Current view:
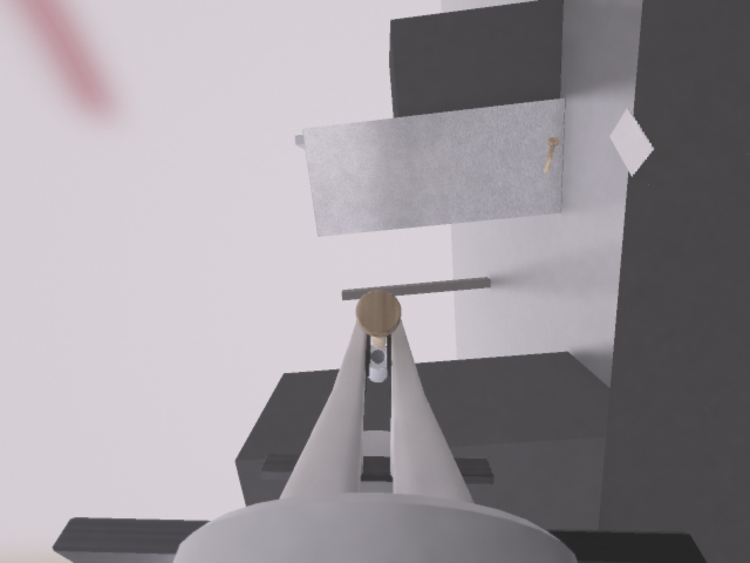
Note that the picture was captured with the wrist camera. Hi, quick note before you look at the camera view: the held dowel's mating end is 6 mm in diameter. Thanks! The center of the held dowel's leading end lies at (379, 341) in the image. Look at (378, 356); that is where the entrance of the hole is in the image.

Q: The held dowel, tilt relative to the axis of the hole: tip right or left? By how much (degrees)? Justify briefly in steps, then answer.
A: Tip at (379, 341)
30 mm back along its center line: (378, 322)
If it were straight, that would be at (379, 312)
The difference has a component of 0.8 px left
At about 2.8 px/mm, that's 0.8 / 2.8 = 0.3 mm
Its back end leans asin(0.3 / 30) = 1° that way, so its tip points right
So: right, 1°
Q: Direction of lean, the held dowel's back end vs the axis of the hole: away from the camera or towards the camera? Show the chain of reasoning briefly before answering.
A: Tip at (379, 341)
30 mm back along its center line: (378, 322)
If it were straight, that would be at (379, 312)
The difference has a component of 10.1 px towards the camera
At about 2.57 px/mm, that's 10.1 / 2.57 = 3.9 mm
Its back end leans asin(3.9 / 30) = 7° that way, so its tip points away from the camera
So: towards
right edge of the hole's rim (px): (385, 356)
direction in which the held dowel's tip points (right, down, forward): [0.02, 0.39, 0.92]
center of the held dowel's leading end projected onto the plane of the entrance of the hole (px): (378, 355)
